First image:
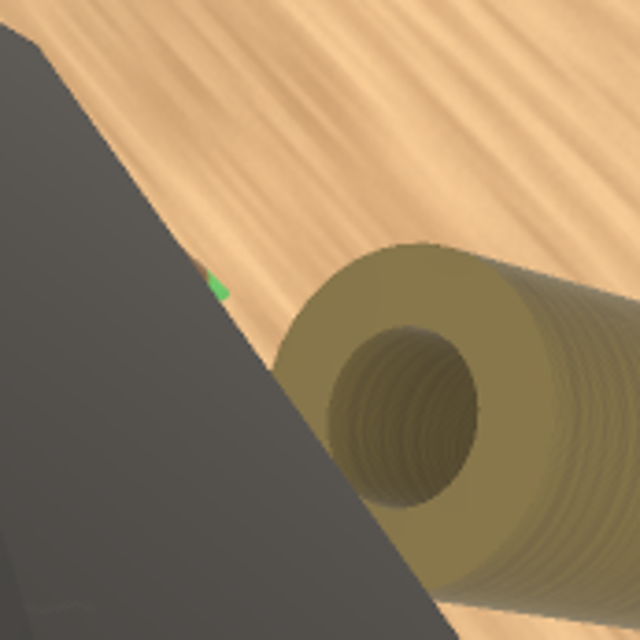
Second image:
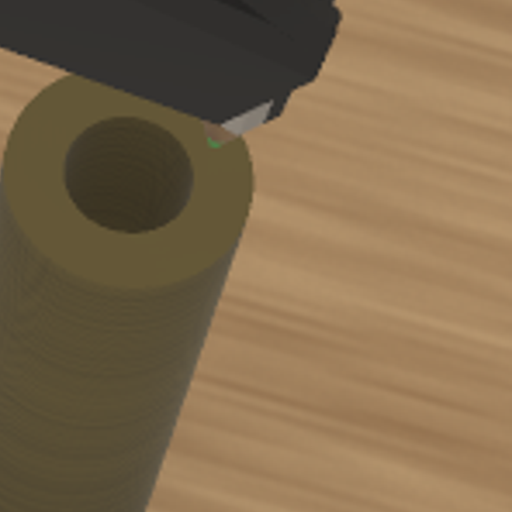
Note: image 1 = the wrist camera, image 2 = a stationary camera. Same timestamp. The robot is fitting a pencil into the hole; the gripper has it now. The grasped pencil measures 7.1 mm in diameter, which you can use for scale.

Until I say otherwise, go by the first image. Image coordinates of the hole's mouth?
x=400, y=416

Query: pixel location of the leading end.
x=223, y=294

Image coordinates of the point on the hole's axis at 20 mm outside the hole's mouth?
x=152, y=363

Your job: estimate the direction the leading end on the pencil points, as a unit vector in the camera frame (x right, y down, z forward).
[0.73, 0.25, 0.63]

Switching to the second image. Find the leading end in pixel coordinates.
x=214, y=143

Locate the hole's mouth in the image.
x=128, y=174

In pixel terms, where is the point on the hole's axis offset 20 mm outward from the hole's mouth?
x=163, y=52

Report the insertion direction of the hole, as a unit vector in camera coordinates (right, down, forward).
[-0.04, 0.45, 0.89]

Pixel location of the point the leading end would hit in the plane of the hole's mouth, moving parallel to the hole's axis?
x=191, y=213

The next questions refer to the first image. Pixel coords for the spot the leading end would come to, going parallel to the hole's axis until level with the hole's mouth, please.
x=364, y=328

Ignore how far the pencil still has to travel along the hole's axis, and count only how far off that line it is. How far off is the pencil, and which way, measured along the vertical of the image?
4 mm toward the top

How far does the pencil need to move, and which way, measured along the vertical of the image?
4 mm toward the bottom

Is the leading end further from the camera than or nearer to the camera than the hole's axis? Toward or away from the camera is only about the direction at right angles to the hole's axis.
further

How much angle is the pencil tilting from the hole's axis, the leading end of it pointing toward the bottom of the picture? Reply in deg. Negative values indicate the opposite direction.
4

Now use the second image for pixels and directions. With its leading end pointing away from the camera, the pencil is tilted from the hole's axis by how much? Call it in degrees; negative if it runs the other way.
3
